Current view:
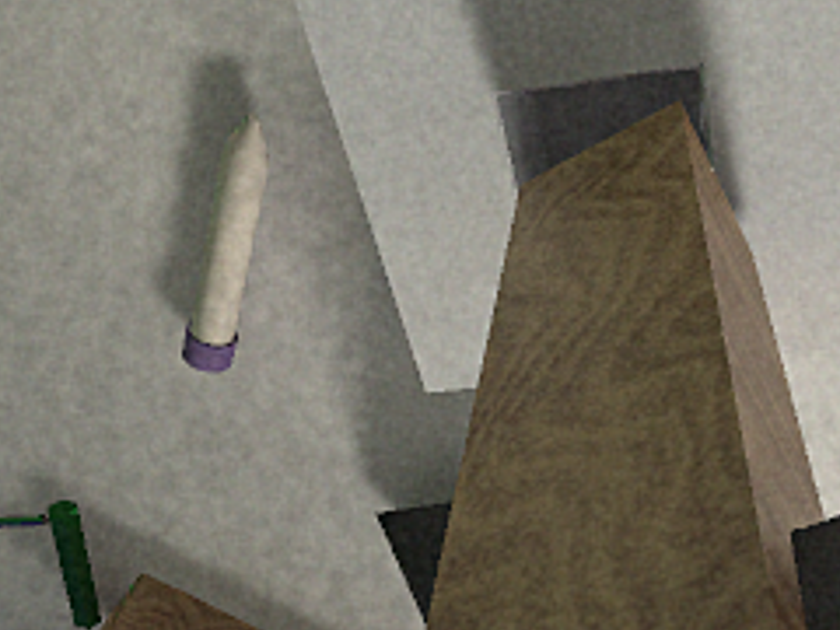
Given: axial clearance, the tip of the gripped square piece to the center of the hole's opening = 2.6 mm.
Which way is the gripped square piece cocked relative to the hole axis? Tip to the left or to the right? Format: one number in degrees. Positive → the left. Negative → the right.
+1.8

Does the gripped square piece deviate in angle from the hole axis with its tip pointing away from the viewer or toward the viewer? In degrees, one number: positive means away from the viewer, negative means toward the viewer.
+0.4

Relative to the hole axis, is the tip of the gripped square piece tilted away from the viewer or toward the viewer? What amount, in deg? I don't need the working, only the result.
Away, 0.4 degrees

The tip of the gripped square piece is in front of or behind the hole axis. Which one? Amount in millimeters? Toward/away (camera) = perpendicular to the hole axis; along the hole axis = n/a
Behind, 4.1 mm

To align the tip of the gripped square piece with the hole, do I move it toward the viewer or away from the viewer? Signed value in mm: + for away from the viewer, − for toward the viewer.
-4.1

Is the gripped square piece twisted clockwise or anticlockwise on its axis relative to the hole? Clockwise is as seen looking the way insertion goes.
Anticlockwise

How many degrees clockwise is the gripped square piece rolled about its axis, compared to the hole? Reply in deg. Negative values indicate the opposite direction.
-19.6

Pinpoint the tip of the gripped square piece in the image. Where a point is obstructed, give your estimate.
x=639, y=218

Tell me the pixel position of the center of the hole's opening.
x=612, y=183

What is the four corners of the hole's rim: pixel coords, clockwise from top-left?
x=495, y=97, x=699, y=68, x=717, y=261, x=537, y=282

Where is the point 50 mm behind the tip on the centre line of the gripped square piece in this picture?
x=649, y=395

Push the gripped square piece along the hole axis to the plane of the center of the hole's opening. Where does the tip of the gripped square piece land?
x=639, y=211

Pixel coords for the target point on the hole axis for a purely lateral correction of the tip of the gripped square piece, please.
x=611, y=190

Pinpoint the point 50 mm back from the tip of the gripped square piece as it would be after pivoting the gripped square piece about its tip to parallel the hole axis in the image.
x=634, y=397
